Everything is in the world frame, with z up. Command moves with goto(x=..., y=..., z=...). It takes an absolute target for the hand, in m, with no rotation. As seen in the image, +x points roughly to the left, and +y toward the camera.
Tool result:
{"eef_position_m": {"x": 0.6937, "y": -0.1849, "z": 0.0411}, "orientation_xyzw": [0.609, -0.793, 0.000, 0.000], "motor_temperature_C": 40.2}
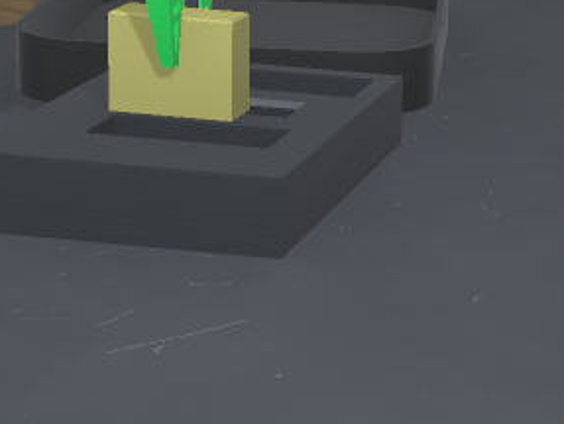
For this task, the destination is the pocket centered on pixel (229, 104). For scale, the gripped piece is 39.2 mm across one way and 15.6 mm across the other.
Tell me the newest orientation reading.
[0.609, -0.793, 0.000, 0.000]
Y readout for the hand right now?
-0.1849 m
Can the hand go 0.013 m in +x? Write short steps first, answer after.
Now at {"x": 0.6937, "y": -0.1849, "z": 0.0411}
Move by {"x": 0.0130, "y": 0.0000, "z": 0.0000}
x: 0.6937 + 0.0130 = 0.7067
y: -0.1849 + 0.0000 = -0.1849
z: 0.0411 + 0.0000 = 0.0411
Answer: goto(x=0.7067, y=-0.1849, z=0.0411)
